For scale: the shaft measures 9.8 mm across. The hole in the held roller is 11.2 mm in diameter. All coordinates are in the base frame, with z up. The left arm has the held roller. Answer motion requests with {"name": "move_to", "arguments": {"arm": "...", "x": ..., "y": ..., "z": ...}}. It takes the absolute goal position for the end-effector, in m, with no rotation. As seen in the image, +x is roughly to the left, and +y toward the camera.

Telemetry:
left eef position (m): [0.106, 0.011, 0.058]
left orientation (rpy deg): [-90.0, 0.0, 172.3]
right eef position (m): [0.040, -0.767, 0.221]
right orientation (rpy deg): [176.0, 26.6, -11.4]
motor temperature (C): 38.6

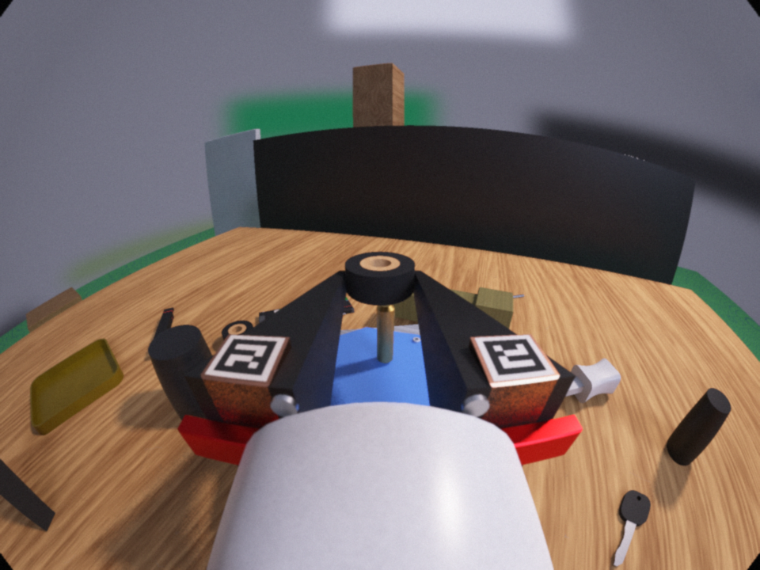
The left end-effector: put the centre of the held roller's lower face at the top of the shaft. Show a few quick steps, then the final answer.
Now at [0.106, 0.011, 0.058]
Move by [-0.004, -0.004, -0.011]
x: 0.106 - 0.004 = 0.102
y: 0.011 - 0.004 = 0.007
z: 0.058 - 0.011 = 0.047
So: {"name": "move_to", "arguments": {"arm": "left", "x": 0.102, "y": 0.007, "z": 0.047}}

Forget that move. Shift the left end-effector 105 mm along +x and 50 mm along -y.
{"name": "move_to", "arguments": {"arm": "left", "x": 0.211, "y": -0.039, "z": 0.058}}

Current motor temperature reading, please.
38.6 C
